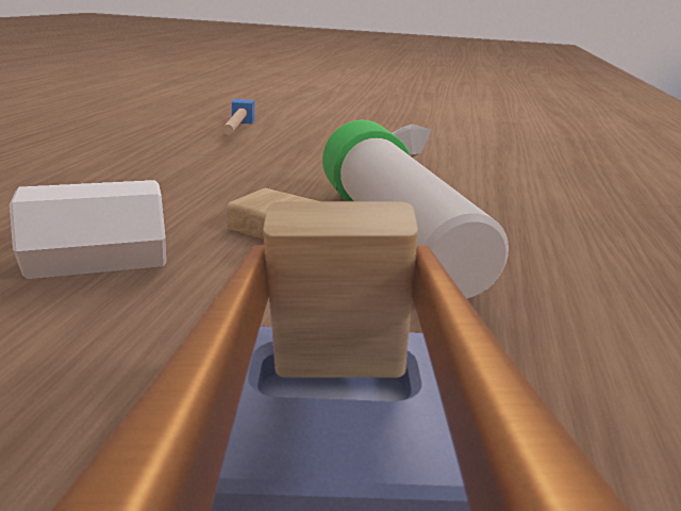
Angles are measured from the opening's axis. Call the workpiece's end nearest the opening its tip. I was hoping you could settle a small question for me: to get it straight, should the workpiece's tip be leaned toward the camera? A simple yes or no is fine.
Yes
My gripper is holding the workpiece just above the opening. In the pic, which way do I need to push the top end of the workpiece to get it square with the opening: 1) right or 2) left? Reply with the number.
1
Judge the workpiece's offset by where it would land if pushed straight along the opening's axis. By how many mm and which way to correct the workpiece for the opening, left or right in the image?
1.0 mm left
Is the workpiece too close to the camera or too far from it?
Too far
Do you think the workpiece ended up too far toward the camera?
No
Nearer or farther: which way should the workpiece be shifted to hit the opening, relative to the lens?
Nearer
